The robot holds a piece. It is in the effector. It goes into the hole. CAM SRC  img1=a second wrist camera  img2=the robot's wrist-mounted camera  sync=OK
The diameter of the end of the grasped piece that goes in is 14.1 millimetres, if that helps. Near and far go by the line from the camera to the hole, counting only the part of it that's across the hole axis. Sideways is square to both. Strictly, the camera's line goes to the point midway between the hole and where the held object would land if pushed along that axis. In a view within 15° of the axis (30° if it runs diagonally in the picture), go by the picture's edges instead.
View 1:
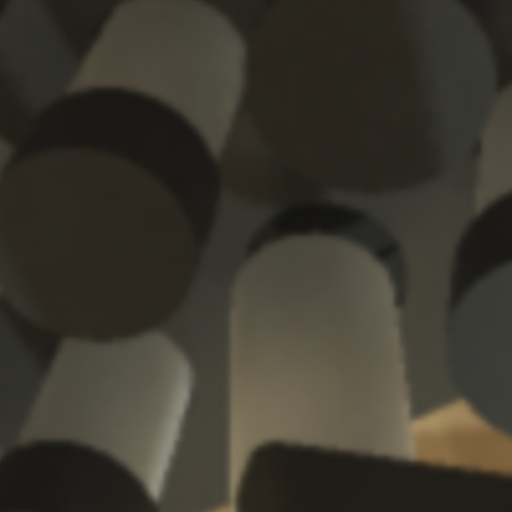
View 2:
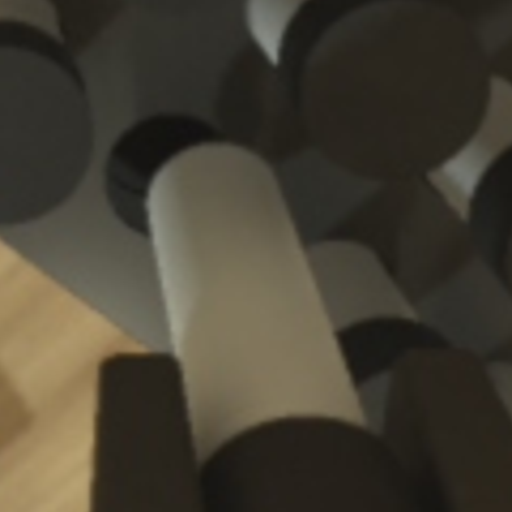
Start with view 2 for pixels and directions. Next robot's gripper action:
Swing the piece's tail end 3.4 degrees to the right and 8.2 degrees toward the viewer, pivoting on its tip. Shift the piece 3.5 mm to the left. Then push it straight in.
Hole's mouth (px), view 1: (325, 273)
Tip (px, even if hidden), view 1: (311, 295)
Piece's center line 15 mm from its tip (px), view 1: (318, 397)
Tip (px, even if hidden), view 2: (211, 197)
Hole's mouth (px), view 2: (169, 177)
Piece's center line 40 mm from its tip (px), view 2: (278, 435)
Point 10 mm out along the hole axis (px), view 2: (181, 208)
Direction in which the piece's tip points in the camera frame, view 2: [0.03, -0.42, 0.91]
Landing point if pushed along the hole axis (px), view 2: (199, 167)
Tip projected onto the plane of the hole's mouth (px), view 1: (323, 241)
